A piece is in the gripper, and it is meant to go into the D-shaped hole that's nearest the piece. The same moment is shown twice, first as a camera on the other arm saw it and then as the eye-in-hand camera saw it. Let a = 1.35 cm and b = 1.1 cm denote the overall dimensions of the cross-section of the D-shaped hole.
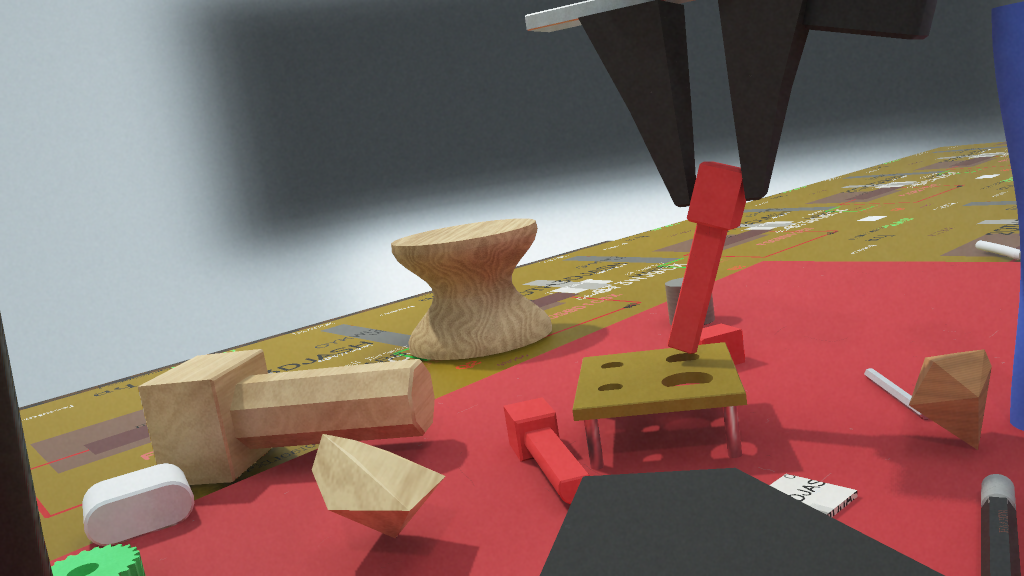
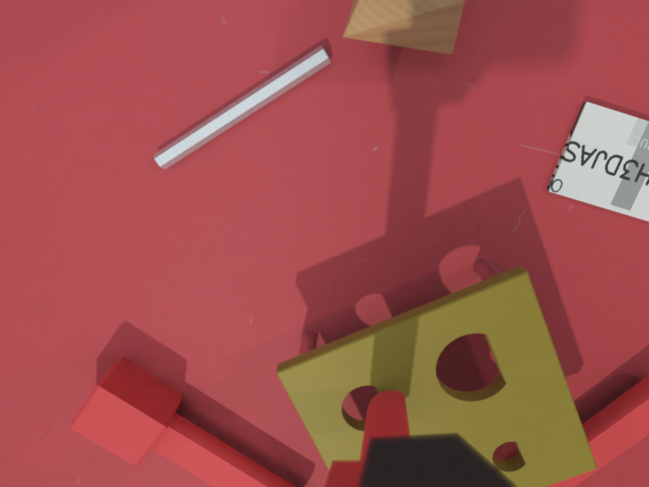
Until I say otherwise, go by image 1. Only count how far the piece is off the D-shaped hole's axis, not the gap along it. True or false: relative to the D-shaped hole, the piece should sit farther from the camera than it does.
True

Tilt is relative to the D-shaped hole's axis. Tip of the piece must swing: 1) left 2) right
2

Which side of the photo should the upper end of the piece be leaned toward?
The left.

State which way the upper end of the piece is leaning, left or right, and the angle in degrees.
Right, 19.6 degrees
